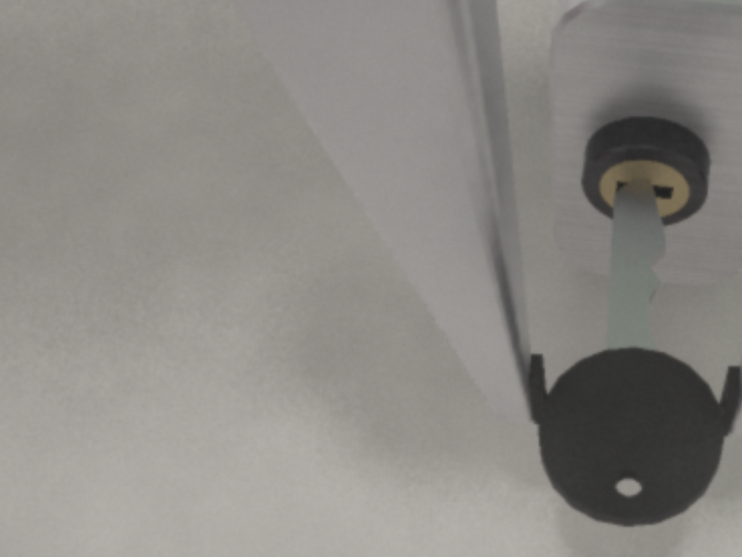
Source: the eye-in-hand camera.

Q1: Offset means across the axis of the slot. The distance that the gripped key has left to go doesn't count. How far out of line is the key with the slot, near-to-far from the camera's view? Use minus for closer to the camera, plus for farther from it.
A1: -1.7 mm

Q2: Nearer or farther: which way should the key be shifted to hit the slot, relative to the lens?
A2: Farther

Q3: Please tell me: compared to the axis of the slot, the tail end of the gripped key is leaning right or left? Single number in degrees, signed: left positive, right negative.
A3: -2.8

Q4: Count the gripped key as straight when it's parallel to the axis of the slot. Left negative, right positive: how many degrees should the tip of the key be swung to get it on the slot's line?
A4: 2.8°

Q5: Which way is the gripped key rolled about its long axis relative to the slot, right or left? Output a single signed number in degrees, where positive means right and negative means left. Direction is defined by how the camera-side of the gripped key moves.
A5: -1.7

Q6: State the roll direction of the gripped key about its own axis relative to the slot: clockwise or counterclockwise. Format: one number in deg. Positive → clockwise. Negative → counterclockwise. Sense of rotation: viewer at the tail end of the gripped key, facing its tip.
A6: -1.7

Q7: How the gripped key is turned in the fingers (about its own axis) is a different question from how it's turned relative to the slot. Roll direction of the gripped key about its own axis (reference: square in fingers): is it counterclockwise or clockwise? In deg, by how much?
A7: 0.0°

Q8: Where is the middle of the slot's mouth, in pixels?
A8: [644, 190]

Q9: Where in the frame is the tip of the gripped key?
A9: [641, 184]

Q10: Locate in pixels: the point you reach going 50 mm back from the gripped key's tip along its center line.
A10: [629, 468]

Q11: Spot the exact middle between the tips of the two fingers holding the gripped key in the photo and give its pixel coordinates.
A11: [631, 417]

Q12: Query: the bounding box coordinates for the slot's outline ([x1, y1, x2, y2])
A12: [615, 180, 673, 199]

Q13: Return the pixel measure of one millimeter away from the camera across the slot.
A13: 3.9

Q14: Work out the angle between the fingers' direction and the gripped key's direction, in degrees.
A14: 91.4°

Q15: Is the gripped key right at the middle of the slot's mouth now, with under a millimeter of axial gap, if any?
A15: Yes

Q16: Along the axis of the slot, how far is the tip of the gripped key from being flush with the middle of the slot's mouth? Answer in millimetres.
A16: 0.2 mm

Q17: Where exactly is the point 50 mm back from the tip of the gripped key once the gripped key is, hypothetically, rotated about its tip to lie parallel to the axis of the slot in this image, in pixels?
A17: [612, 467]

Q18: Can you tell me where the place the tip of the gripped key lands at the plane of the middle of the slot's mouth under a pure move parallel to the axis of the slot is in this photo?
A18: [641, 183]
